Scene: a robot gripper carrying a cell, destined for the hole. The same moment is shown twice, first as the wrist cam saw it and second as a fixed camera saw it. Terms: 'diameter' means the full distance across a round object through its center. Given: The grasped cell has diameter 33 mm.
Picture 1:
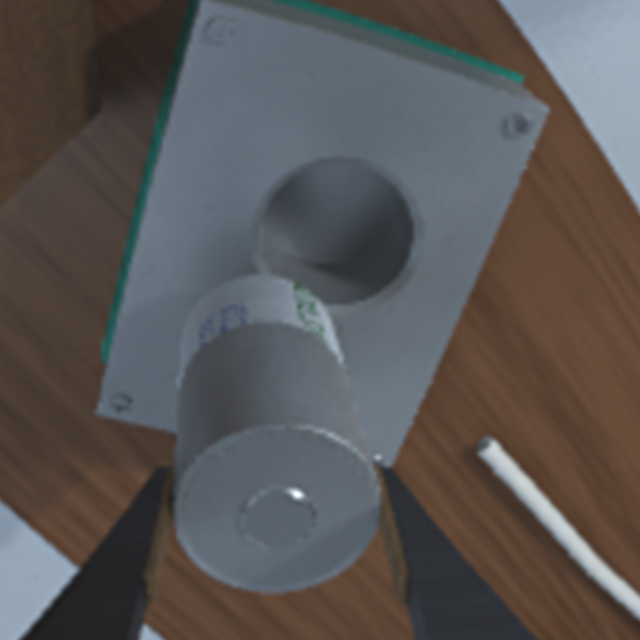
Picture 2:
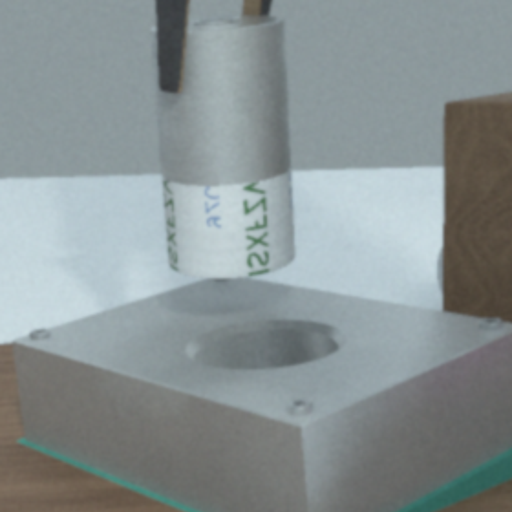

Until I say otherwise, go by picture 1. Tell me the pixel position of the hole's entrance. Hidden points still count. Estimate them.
(337, 240)
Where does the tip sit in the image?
(258, 345)
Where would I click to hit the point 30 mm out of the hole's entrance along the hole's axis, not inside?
(351, 299)
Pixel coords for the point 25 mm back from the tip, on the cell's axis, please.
(264, 402)
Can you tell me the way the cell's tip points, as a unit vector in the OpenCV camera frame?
[-0.06, -0.54, 0.84]
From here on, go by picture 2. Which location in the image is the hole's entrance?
(265, 343)
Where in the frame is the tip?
(231, 259)
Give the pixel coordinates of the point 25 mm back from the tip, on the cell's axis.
(225, 165)
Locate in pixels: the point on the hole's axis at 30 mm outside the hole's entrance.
(255, 222)
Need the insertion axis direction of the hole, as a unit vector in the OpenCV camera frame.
[0.10, 0.97, 0.22]
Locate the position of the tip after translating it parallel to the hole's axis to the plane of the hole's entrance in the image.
(237, 316)
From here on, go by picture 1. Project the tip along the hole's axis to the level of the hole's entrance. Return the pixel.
(257, 312)
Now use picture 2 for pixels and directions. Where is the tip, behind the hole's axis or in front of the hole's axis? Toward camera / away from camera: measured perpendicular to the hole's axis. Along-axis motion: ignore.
Behind
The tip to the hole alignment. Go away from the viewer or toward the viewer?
Toward
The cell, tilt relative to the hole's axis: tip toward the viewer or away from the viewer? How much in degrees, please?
Away, 4°
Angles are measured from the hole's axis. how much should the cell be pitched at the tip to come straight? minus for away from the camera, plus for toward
+4°
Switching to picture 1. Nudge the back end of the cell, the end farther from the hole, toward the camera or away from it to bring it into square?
Away from it
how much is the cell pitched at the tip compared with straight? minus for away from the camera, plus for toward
-3°
